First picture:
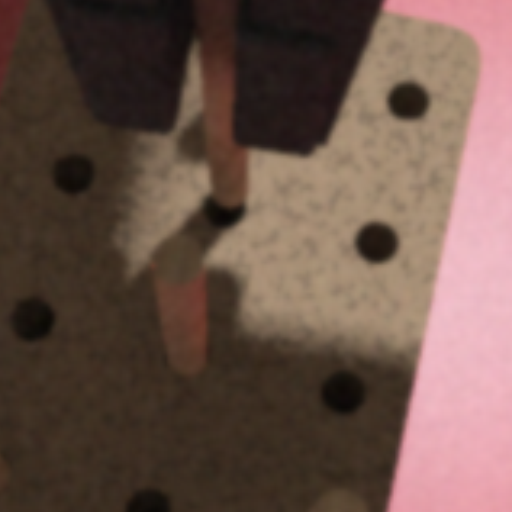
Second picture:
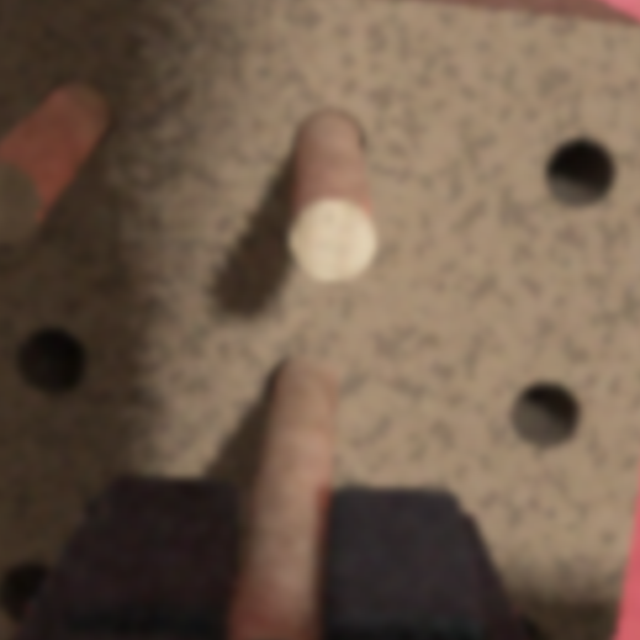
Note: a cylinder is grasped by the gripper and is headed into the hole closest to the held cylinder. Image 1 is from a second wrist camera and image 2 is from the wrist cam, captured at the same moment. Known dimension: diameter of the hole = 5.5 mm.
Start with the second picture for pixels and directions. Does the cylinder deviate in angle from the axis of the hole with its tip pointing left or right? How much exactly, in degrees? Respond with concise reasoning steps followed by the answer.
Tip at x=307, y=383
50 mm back along its center line: x=275, y=627
If it were straight, that would be at x=303, y=629
The difference has a component of 27.8 px left
At about 18.88 px/mm, that's 27.8 / 18.88 = 1.5 mm
Its rear end leans asin(1.5 / 50) = 2° that way, so its tip points right
Answer: Right, 2°
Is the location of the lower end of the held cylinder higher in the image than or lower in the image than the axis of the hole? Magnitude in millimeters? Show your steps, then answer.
Tip at x=307, y=383, hole at x=300, y=389
Gap along the axis ≈ 3.4 mm
Pushed straight in, it lands at x=307, y=372
Its miss has a component of 16.6 px toward the top of the picture
Scale that way ≈ 12.32 px/mm
Offset = 16.6 / 12.32 = 1.3 mm
Answer: Higher, 1.3 mm
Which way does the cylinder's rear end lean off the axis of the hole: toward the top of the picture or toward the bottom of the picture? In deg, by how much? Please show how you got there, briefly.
Tip at x=307, y=383
50 mm back along its center line: x=275, y=627
If it were straight, that would be at x=303, y=629
The difference has a component of 1.7 px toward the top of the picture
At about 17.82 px/mm, that's 1.7 / 17.82 = 0.1 mm
Its rear end leans asin(0.1 / 50) = 0° that way
Answer: 0°
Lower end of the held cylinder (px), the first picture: x=230, y=188
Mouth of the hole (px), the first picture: x=224, y=207
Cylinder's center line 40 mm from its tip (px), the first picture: x=222, y=29
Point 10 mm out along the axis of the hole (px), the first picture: x=224, y=178
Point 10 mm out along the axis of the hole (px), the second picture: x=299, y=424
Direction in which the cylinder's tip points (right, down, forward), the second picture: [0.02, -0.20, 0.98]
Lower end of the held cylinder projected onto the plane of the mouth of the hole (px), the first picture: x=229, y=198
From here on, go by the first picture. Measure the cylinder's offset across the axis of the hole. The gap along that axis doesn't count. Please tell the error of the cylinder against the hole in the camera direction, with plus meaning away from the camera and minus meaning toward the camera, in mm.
+1.3 mm
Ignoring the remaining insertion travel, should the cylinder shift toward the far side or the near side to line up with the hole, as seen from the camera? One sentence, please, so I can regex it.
It should shift toward the near side.
